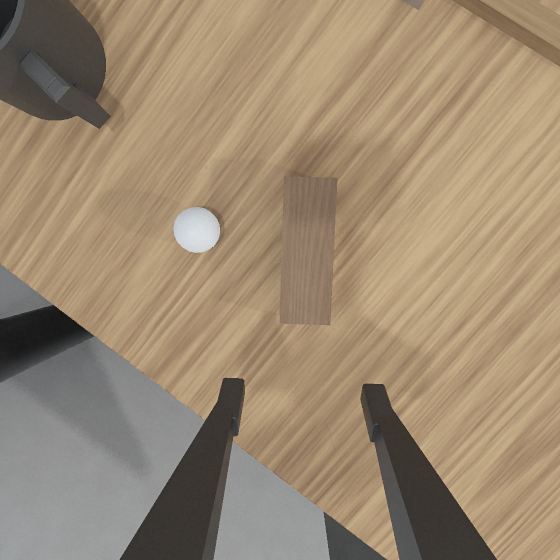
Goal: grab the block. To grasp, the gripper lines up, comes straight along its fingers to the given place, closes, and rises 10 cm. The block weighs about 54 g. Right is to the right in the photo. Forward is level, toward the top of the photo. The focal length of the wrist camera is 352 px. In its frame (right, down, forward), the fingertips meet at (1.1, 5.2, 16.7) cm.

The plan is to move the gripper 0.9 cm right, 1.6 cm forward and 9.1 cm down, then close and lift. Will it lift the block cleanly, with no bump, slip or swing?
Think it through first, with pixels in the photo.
Open fingertips: (271, 314) and (347, 317)
Their height above the table: 1.9 cm
Way in: clear.
The fingers overlap it by 0.6 cm from their tips.
Width at the pads: 3.6 cm
Once gripped, the pads press on it head-on.
Weight: about 54 g
Center of mass: (306, 251)
The pads can hold that.
Answer: Yes.
